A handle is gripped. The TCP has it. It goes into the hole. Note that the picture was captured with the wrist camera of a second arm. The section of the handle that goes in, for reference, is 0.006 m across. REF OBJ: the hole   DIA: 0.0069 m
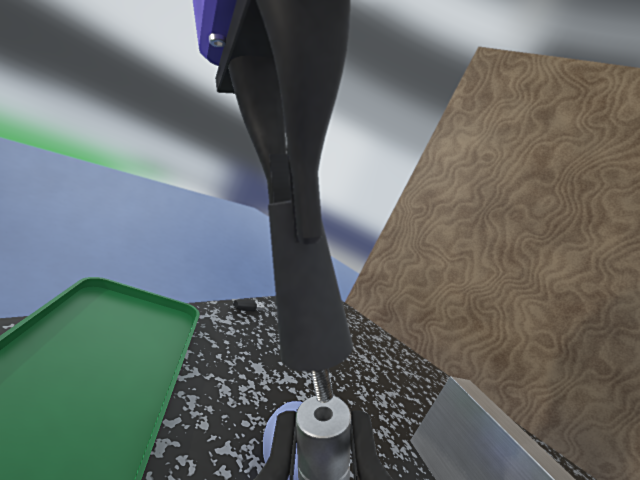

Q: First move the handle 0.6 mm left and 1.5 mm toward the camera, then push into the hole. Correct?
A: No. That move goes the wrong way. Swing the handle's rear end 8° right and 2° toward the camera, pivoting on its tip. Shift the handle 0.6 mm left and 1.5 mm away from the camera. Then push it straight in.

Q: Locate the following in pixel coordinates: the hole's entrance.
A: x=323, y=413

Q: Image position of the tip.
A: x=324, y=397

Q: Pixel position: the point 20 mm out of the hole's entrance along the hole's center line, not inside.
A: x=322, y=364

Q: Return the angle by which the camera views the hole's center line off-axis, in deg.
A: 47

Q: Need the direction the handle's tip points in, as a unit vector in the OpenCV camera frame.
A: [0.15, 0.97, 0.20]

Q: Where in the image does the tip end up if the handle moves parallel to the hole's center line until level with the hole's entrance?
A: x=325, y=417
